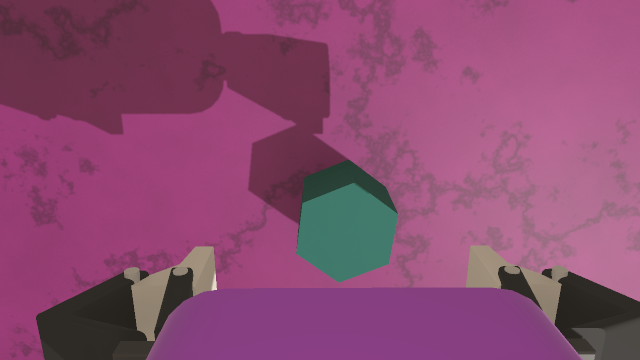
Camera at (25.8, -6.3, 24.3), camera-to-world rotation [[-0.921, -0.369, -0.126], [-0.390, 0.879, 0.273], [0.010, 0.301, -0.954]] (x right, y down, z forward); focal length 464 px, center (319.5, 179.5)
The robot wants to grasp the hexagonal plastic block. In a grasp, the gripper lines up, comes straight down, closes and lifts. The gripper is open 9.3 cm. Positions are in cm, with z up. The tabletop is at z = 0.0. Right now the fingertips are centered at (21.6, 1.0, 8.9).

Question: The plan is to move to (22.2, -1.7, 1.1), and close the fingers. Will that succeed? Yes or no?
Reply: No

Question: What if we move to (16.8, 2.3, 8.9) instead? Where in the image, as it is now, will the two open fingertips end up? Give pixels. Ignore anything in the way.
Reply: (321, 342) and (559, 341)

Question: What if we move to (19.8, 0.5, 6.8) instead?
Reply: (273, 251) and (496, 250)

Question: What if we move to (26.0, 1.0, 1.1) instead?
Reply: (165, 167) and (345, 167)

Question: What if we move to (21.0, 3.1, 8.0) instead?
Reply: (218, 307) and (449, 306)

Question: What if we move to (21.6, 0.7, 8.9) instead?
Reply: (218, 264) and (471, 263)

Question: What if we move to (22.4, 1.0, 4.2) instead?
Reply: (221, 215) and (421, 214)

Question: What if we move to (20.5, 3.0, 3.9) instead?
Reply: (245, 263) and (436, 263)

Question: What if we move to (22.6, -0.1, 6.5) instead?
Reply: (214, 212) and (441, 211)
